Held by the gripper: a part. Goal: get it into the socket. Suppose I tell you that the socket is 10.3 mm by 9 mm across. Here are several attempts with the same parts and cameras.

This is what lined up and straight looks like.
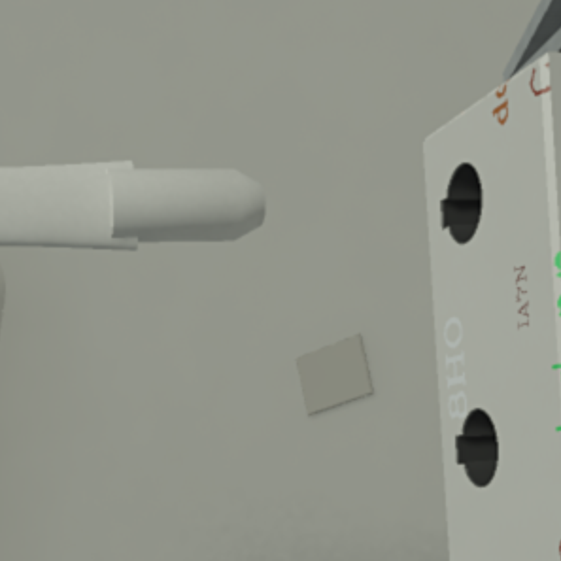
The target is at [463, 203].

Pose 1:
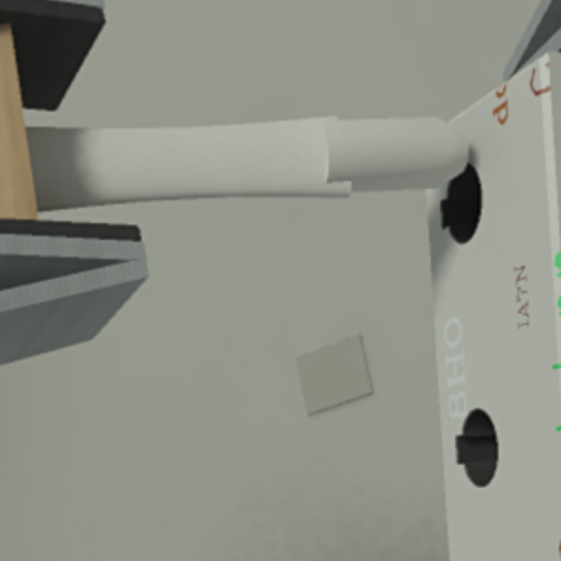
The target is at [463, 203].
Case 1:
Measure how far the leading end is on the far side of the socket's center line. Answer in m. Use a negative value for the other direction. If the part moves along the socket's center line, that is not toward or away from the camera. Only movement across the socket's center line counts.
-0.0021
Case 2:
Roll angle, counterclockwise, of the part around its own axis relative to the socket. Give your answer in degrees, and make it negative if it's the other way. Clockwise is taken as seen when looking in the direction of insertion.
14
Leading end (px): [458, 152]
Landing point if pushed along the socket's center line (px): [474, 152]
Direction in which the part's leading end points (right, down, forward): [0.96, -0.11, 0.25]

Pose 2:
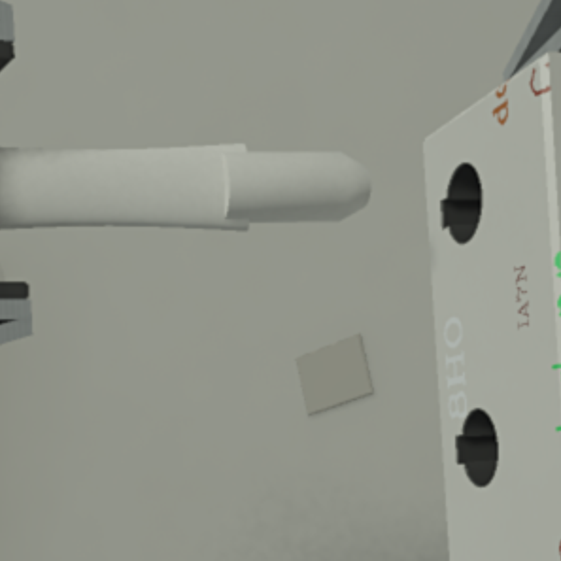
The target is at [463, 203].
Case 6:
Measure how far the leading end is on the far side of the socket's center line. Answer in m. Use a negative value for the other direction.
0.0025
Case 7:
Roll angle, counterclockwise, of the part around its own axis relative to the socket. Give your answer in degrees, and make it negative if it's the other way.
-4
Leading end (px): [363, 187]
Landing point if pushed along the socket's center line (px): [454, 186]
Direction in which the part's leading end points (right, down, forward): [0.97, -0.07, 0.24]

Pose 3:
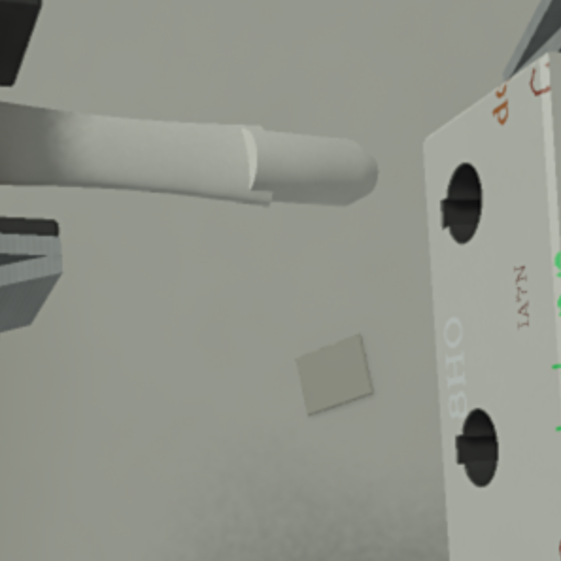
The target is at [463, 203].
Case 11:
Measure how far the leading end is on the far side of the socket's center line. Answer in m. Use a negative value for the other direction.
0.0079
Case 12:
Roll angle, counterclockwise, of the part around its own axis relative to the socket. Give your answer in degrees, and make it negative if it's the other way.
10
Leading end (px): [367, 175]
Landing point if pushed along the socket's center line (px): [435, 175]
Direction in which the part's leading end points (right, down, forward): [0.90, -0.05, 0.44]

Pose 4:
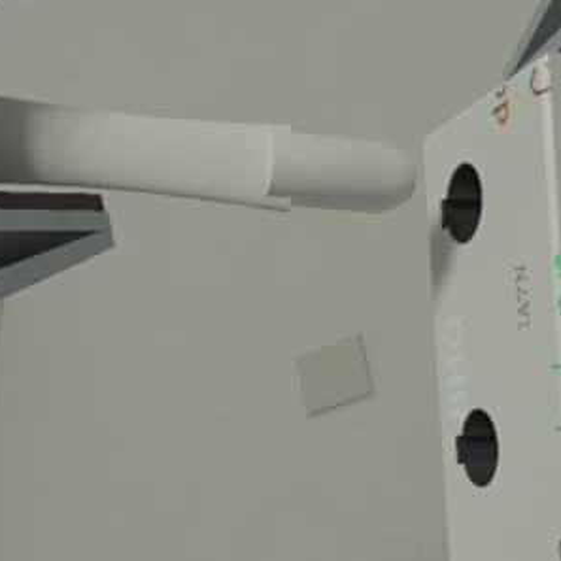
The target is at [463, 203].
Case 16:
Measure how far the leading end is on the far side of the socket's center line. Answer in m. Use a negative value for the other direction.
-0.0021
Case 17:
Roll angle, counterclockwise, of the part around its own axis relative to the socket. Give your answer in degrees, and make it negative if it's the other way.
3
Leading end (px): [408, 181]
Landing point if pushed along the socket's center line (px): [472, 181]
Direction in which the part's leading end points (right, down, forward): [0.97, 0.03, 0.24]

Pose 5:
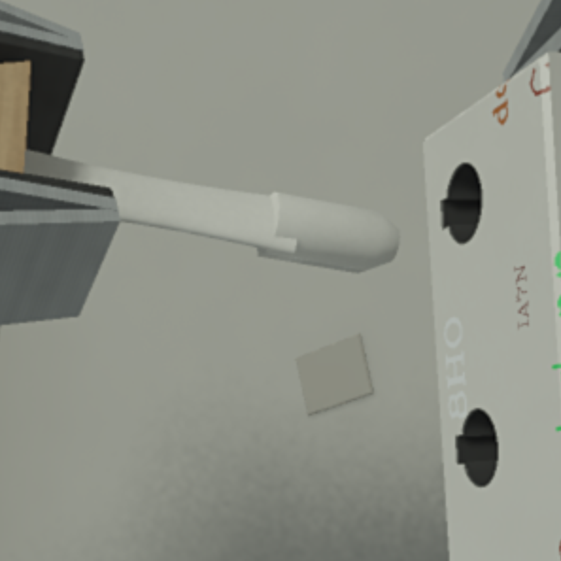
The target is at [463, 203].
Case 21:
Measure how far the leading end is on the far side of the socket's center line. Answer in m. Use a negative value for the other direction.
0.0191
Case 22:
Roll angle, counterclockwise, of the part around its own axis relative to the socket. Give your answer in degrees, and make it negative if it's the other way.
33
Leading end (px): [392, 244]
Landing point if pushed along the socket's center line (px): [396, 244]
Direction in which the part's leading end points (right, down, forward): [0.96, 0.11, 0.24]

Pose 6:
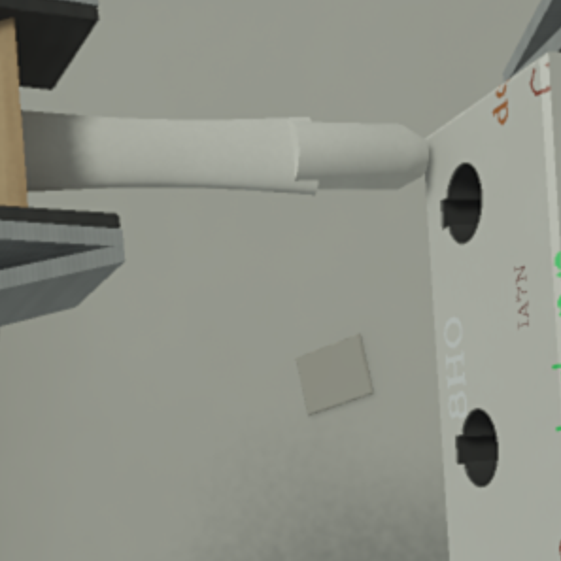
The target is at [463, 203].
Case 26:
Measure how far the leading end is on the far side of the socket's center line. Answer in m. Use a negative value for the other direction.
0.0103
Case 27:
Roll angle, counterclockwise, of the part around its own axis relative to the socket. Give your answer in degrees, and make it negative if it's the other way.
8
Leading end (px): [420, 157]
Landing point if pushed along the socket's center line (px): [427, 157]
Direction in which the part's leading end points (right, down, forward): [0.97, -0.06, 0.25]

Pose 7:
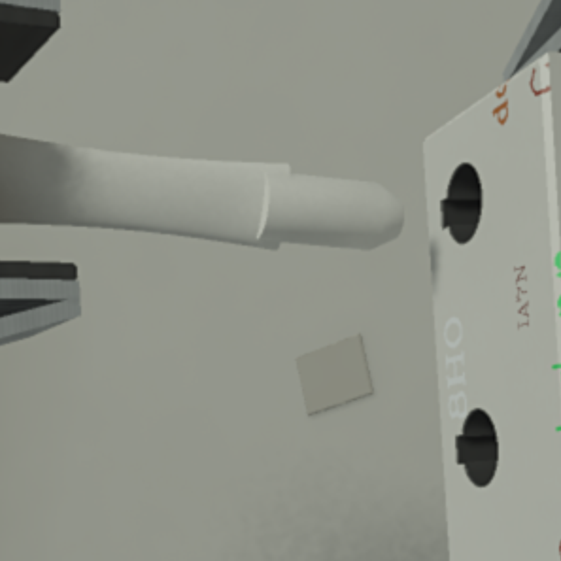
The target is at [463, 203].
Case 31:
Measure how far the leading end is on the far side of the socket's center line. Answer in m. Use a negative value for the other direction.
0.0033
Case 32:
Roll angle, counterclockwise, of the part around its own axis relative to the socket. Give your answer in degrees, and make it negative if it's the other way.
-20
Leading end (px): [395, 219]
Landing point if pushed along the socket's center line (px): [450, 218]
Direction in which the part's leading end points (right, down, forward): [0.96, 0.03, 0.28]
